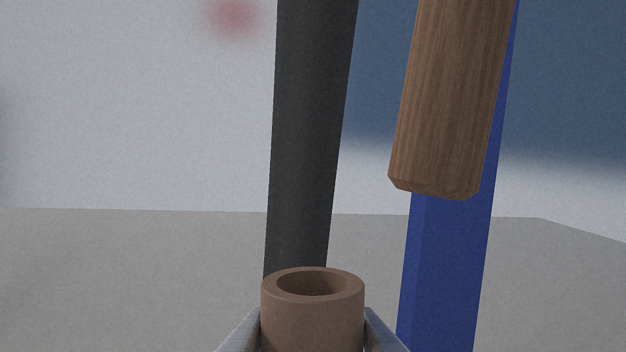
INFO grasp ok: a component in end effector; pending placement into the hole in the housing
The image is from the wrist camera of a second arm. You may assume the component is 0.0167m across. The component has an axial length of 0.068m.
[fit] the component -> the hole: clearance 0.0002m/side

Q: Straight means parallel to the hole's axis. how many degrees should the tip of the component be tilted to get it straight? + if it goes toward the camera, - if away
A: -5°
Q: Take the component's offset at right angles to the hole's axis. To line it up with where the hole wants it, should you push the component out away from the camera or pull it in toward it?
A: Push out
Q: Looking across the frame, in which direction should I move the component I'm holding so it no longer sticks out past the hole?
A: To the left.
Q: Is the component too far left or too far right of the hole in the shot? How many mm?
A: Right, 23.6 mm
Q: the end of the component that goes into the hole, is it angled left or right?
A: left
